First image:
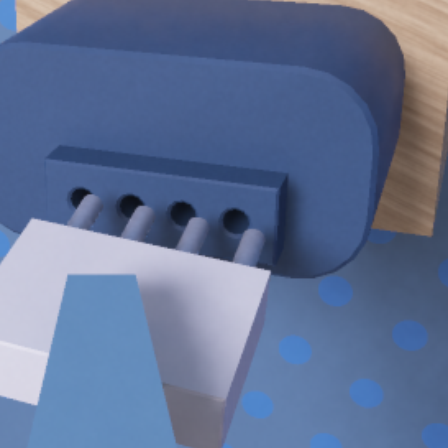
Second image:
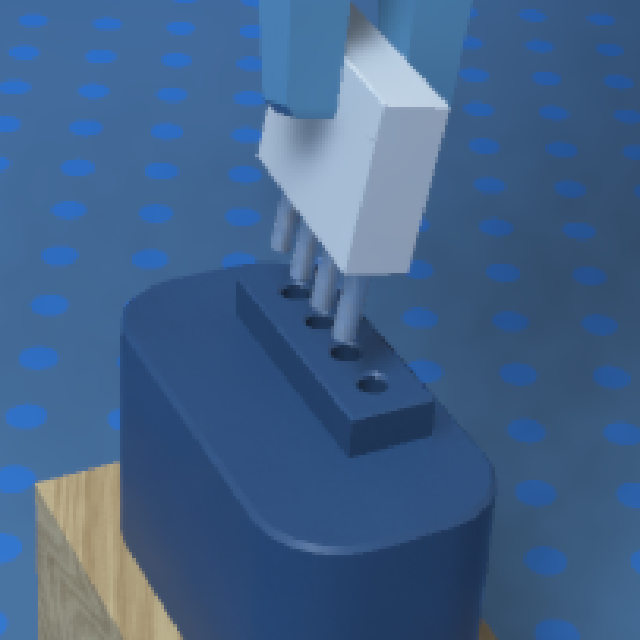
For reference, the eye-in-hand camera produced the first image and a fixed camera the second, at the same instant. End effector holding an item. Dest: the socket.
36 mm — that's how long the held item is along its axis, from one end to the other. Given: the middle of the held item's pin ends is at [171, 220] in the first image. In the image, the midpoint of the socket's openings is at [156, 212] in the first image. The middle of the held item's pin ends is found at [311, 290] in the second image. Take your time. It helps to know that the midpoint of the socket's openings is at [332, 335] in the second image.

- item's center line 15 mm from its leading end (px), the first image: [140, 283]
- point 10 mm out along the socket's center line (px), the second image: [336, 273]
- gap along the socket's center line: 5.3 mm
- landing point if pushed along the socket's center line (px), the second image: [309, 322]
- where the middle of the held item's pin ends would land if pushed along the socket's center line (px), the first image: [182, 205]
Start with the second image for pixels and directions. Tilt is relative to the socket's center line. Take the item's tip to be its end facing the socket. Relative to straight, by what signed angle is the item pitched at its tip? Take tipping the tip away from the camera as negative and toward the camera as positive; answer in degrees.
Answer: +5°
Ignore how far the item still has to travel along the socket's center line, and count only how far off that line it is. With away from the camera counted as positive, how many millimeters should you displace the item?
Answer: -2.8 mm
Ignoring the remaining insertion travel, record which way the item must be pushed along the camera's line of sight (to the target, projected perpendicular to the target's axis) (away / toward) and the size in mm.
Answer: Toward, 2.8 mm
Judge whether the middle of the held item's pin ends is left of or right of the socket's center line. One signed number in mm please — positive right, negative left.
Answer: -3.3
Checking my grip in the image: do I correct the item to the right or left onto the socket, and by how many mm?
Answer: Right, 3.3 mm
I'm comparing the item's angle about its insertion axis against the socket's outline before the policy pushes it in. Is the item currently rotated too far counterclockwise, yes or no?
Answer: No.
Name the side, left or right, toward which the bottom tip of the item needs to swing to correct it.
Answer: right
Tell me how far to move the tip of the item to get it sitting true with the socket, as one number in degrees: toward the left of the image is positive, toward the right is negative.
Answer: -8°
